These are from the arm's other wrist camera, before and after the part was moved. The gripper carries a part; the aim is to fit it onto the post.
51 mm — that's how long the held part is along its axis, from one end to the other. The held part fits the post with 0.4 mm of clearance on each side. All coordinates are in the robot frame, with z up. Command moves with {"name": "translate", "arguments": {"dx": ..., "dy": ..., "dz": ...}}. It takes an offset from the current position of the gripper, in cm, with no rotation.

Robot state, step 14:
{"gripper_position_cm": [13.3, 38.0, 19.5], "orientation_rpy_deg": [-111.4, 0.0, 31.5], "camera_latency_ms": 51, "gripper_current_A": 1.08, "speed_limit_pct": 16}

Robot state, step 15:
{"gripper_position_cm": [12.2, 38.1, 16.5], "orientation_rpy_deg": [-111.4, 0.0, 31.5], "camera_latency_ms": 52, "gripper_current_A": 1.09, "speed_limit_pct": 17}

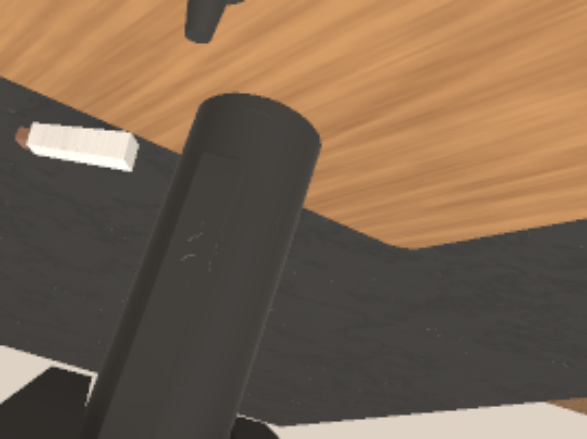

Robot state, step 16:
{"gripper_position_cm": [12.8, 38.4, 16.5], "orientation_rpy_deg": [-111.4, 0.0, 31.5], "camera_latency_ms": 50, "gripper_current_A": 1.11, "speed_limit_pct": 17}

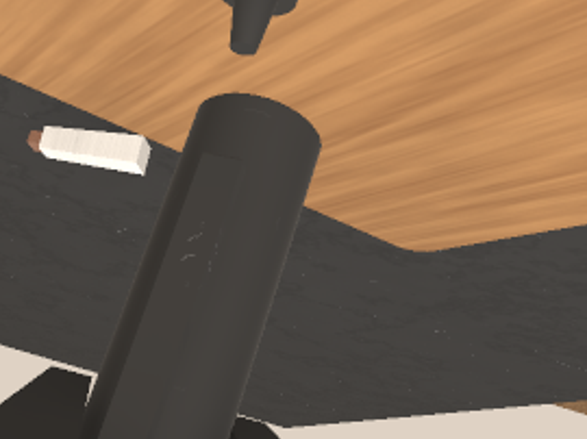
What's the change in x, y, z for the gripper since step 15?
[0.6, 0.3, 0.0]
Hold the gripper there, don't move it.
{"name": "translate", "arguments": {"dx": 0.0, "dy": 0.0, "dz": 0.0}}
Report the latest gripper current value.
1.11 A
